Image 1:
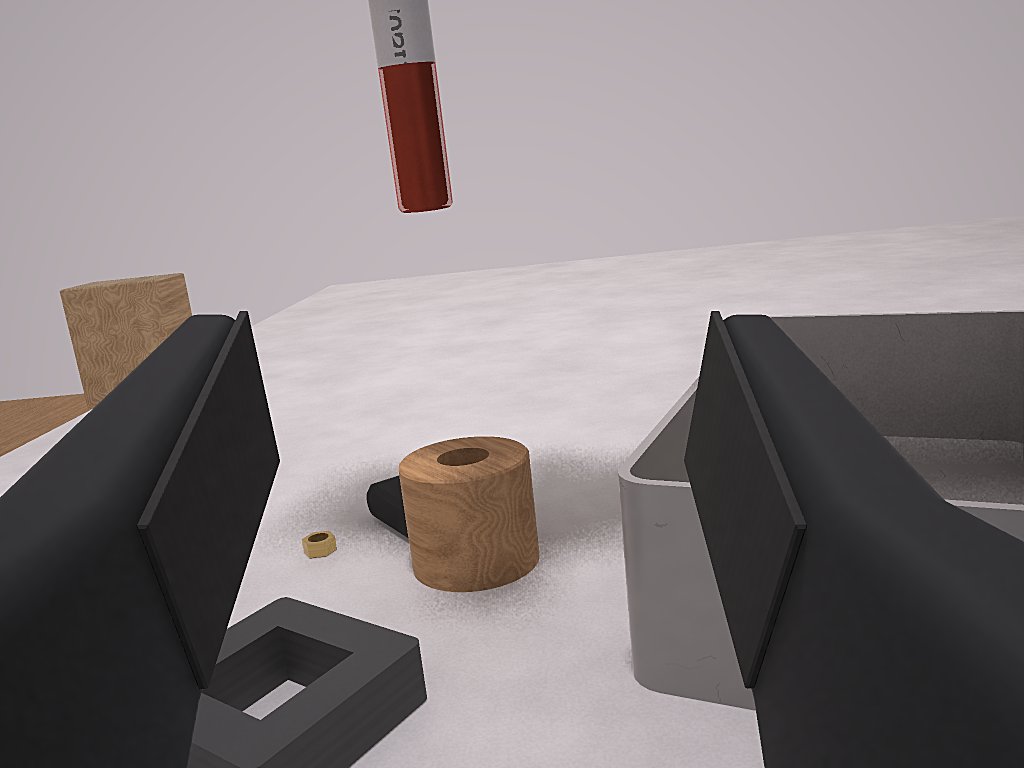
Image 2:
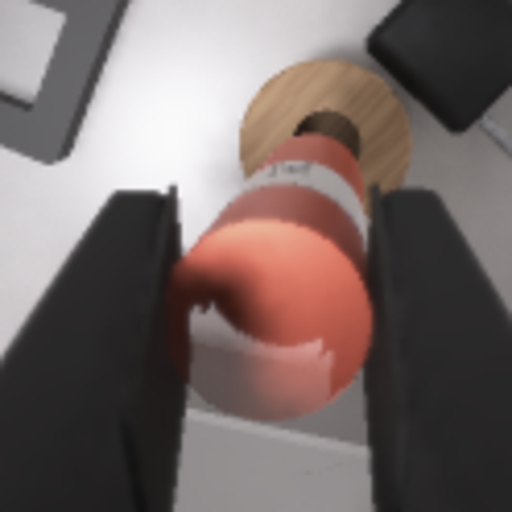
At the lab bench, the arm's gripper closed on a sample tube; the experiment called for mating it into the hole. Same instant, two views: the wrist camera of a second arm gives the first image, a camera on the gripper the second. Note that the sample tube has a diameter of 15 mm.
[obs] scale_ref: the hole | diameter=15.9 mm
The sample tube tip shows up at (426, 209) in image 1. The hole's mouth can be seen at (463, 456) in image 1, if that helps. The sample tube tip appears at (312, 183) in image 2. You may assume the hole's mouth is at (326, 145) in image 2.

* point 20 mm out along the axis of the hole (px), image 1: (455, 392)
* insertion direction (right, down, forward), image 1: [0.11, 0.96, 0.25]
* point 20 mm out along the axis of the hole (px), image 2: (329, 153)
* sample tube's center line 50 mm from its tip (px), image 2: (288, 254)
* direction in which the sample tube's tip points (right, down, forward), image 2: [0.06, -0.23, 0.97]
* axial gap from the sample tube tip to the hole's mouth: 73.4 mm
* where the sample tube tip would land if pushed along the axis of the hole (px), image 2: (306, 143)
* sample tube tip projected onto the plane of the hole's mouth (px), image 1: (458, 461)
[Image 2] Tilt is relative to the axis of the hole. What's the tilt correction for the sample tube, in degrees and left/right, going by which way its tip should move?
4° left
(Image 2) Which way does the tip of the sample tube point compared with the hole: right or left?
Right
